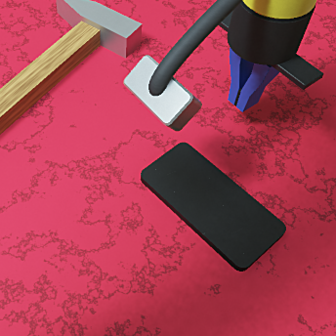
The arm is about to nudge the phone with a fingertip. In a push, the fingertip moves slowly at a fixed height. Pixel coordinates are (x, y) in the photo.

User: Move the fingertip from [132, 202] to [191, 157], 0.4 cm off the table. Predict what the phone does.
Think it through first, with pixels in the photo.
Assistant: In the photo, it goes mostly right.
The center of mass is at [210, 201].
The push's line passes above the center of mass.
Pushing right, above the center of mass, turns it clockwise.
Answer: It slides, and turns clockwise by about 45° (seen from above).
